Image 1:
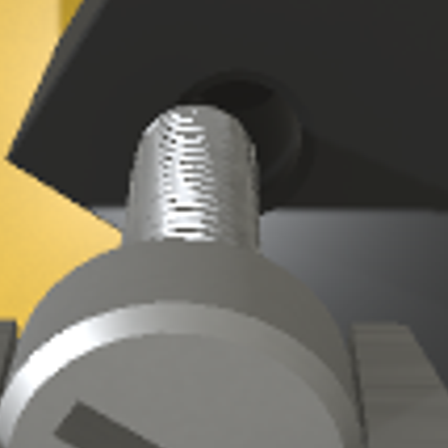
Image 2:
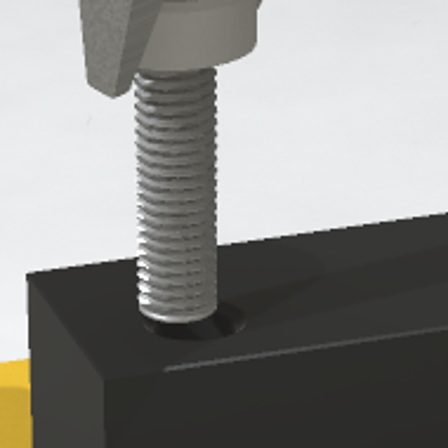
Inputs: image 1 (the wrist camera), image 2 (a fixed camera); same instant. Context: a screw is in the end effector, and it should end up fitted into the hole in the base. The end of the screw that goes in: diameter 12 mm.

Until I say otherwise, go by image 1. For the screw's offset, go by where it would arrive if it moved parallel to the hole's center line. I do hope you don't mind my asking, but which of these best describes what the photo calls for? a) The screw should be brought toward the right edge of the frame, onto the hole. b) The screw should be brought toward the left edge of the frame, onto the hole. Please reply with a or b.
a
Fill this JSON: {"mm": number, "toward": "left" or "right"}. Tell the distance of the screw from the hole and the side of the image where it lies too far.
{"mm": 4, "toward": "left"}
